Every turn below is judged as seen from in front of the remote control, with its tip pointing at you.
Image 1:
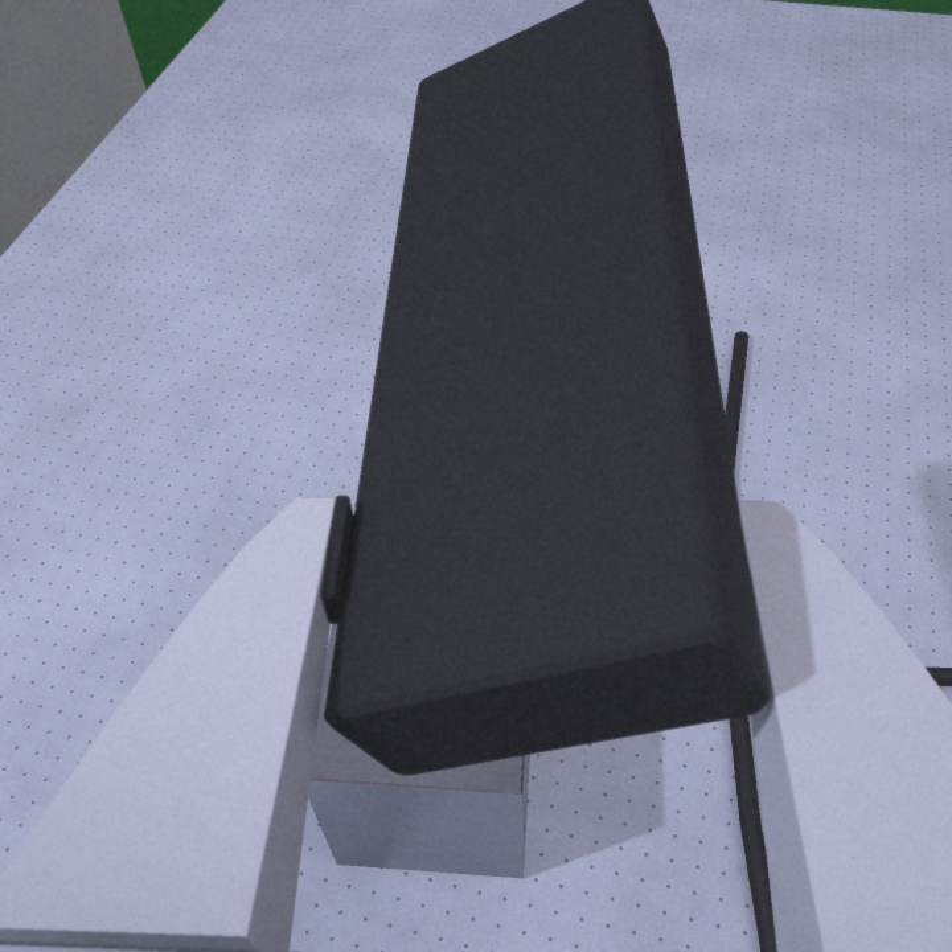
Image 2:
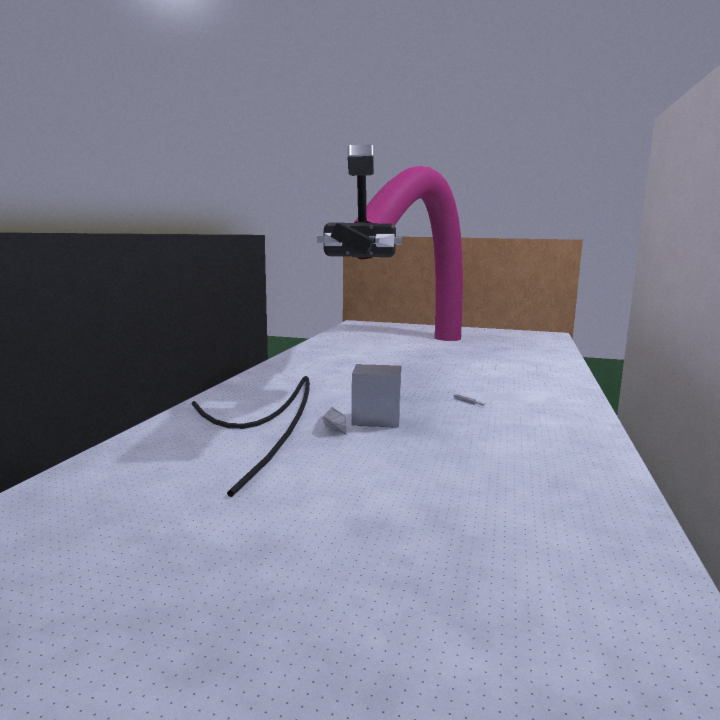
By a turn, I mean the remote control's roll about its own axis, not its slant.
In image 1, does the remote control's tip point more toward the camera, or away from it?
away

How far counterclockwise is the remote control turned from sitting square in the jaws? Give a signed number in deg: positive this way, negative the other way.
-25.5

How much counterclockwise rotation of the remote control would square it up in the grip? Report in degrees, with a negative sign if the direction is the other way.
25.5
